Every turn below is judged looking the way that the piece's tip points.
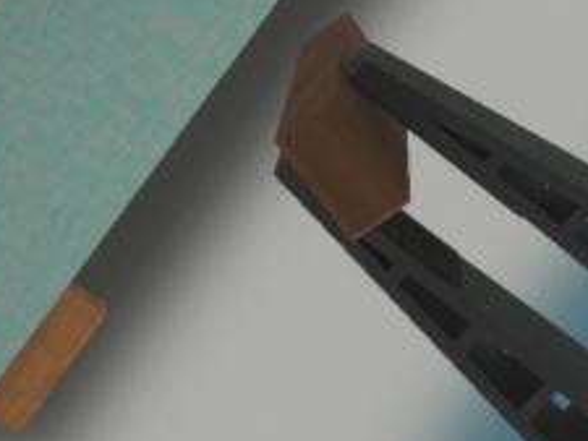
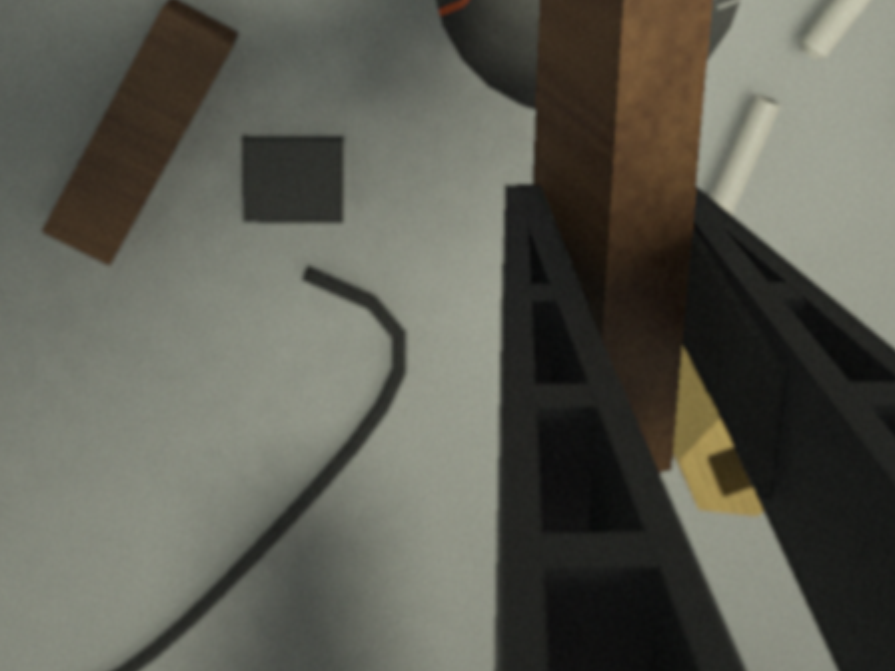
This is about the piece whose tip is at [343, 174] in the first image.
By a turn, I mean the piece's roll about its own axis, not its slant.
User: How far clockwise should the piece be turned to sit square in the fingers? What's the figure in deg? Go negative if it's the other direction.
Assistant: 16
